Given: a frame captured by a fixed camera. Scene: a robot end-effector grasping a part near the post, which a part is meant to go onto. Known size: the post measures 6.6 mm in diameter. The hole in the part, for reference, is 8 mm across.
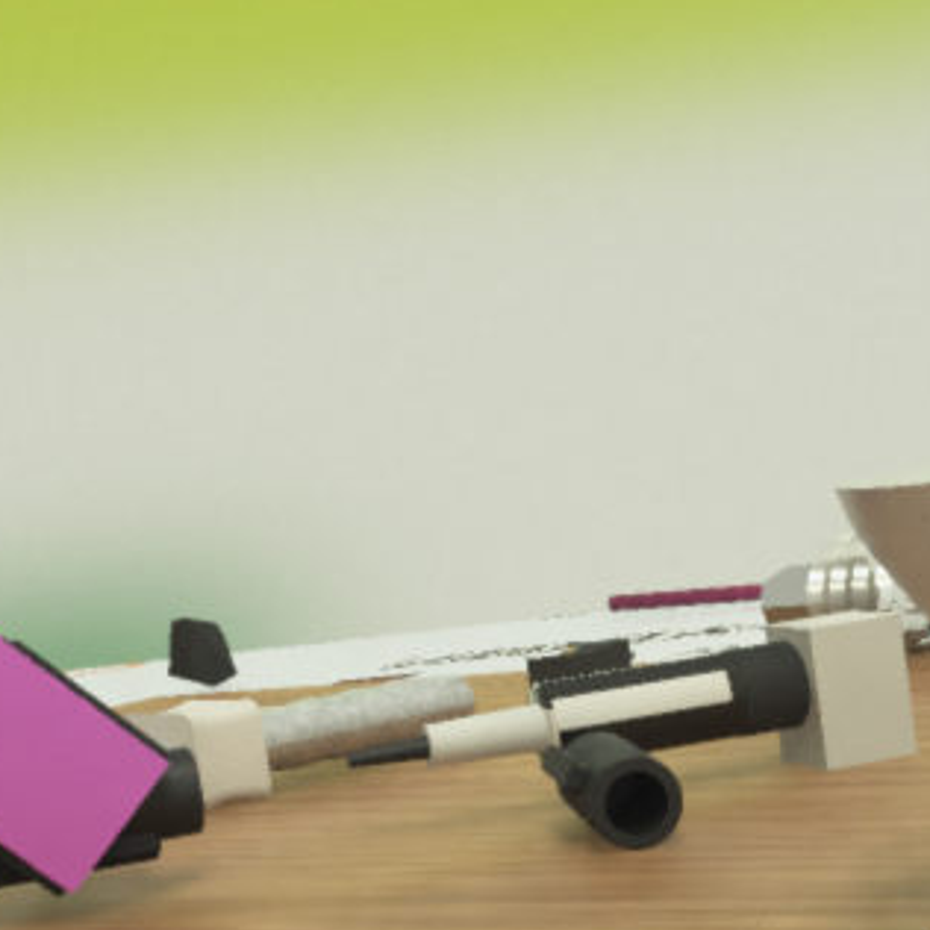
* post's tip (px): [348, 761]
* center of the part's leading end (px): [194, 789]
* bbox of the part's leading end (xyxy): [184, 745, 205, 833]
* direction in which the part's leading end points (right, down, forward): [0.94, -0.16, 0.29]
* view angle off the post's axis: 77 degrees
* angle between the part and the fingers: 46 degrees
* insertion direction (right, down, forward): [0.94, -0.16, 0.29]
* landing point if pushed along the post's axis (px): [354, 761]
